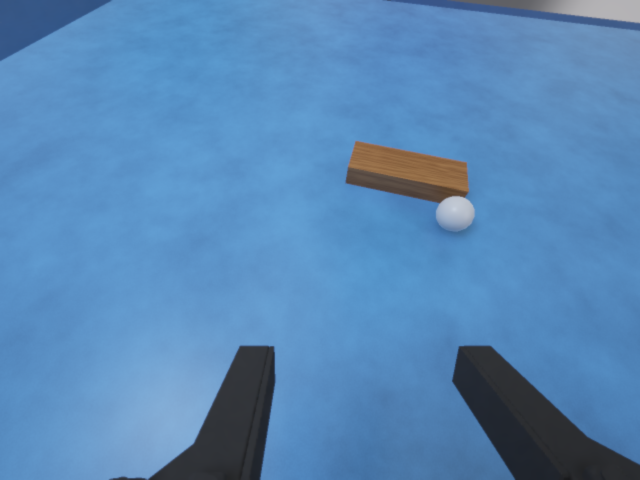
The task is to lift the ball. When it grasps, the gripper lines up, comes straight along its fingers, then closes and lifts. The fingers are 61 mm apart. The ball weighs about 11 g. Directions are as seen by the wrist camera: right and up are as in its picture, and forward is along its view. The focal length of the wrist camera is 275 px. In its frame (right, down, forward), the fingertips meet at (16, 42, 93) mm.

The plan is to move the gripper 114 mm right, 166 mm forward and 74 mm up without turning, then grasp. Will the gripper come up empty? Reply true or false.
false

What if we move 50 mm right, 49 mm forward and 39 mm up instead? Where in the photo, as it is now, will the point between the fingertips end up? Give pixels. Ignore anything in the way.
(447, 245)

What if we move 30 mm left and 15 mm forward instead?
(283, 346)

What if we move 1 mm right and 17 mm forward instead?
(361, 345)

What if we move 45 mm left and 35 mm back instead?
(181, 439)
